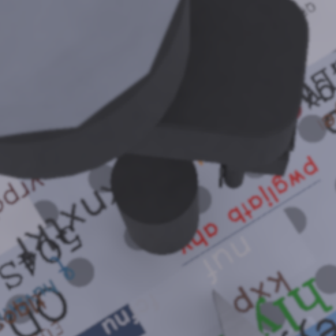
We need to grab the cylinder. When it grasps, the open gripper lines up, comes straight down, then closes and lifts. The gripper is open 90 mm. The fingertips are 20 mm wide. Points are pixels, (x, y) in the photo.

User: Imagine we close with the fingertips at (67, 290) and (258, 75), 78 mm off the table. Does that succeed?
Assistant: No
